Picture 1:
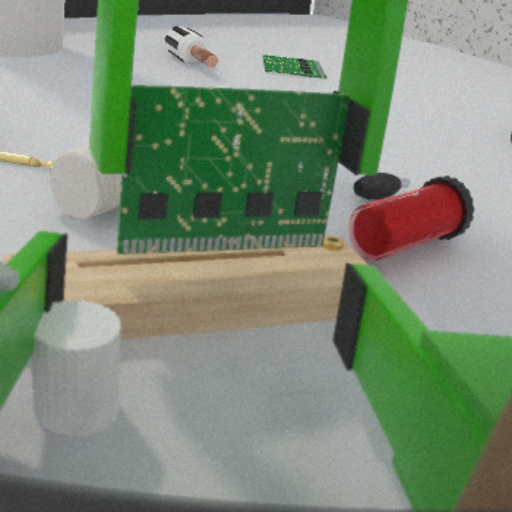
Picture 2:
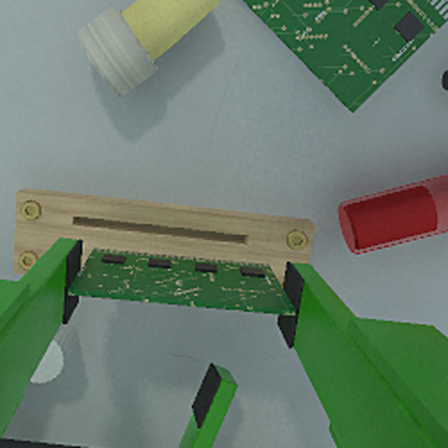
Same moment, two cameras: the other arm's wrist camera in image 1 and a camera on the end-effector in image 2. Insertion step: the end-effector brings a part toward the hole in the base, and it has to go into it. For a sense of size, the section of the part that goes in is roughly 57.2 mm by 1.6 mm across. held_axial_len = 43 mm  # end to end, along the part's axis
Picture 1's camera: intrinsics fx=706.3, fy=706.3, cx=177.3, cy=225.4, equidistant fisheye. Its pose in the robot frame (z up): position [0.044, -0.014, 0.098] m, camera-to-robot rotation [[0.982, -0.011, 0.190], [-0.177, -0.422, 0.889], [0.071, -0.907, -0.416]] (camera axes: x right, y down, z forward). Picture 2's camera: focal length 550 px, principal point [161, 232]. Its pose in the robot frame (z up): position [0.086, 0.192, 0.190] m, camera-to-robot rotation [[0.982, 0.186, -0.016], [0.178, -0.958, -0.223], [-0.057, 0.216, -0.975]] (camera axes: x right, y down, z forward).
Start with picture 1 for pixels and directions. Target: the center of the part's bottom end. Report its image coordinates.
[224, 249]
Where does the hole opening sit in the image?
[185, 258]
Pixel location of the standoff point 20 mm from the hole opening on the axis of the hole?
[191, 189]
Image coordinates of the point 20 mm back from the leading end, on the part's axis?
[234, 177]
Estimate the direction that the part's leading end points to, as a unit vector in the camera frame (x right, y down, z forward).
[-0.09, 0.91, 0.40]
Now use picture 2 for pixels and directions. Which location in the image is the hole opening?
[159, 230]
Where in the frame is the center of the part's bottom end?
[180, 258]
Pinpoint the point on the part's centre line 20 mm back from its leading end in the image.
[181, 276]
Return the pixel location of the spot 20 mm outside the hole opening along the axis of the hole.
[155, 244]
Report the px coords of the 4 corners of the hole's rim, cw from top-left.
[73, 216], [247, 236], [246, 244], [72, 225]
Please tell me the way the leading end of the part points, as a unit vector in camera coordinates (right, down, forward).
[0.03, -0.21, 0.98]
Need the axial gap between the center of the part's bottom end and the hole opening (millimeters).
5.8
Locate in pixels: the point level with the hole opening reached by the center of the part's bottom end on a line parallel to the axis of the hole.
[181, 253]
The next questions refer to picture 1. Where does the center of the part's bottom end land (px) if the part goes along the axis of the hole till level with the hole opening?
[222, 269]
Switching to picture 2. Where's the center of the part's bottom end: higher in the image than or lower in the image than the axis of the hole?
lower
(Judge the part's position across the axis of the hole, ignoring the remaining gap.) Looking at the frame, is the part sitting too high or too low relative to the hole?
Too low
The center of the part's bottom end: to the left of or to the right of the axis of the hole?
right
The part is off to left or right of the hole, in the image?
Right
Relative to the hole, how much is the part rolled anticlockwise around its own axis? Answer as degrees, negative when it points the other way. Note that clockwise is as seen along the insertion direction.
+1
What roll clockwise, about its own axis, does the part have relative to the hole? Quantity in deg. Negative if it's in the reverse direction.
-1
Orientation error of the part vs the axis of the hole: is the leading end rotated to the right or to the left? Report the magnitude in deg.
2 deg left
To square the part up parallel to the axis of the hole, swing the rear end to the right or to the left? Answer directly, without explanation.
left
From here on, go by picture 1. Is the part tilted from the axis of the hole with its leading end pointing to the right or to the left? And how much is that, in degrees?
1 deg left
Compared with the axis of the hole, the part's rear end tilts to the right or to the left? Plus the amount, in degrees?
1 deg right
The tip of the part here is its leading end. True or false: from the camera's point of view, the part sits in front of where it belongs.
True
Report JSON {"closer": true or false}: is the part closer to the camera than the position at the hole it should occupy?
{"closer": true}
